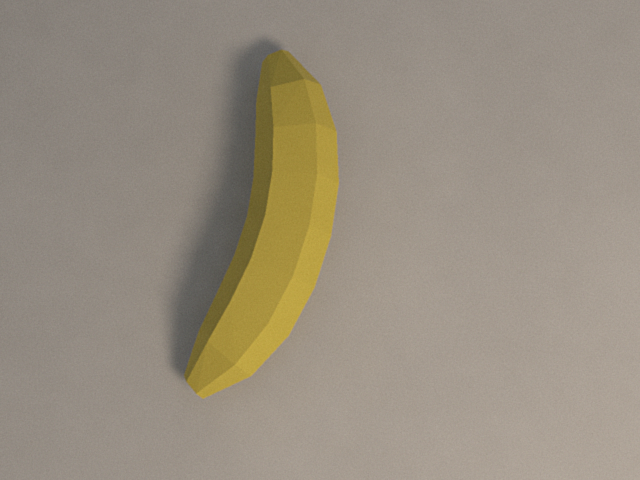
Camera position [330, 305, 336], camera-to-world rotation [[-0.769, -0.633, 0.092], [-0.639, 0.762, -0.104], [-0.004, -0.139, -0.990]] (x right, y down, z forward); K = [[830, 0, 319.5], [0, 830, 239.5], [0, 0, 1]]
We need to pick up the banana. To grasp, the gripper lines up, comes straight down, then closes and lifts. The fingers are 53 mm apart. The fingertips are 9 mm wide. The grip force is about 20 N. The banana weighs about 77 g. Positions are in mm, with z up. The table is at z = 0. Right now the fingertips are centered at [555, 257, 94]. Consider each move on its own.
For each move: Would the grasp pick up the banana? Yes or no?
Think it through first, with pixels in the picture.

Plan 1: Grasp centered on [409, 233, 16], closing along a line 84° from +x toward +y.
Open fingertips: [239, 133] and [334, 43]
Their height above the table: 16 mm
Way in: clear.
The fingers overlap it by 10 mm from their tips.
They meet a corner or a slope.
That's too steep for friction to hold.
Answer: No

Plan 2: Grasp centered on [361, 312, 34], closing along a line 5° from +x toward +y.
Open fingertips: [186, 273] and [305, 356]
Their height above the table: 34 mm
Way in: clear.
Between the pads: nothing. They close 6 mm short of it.
Answer: No
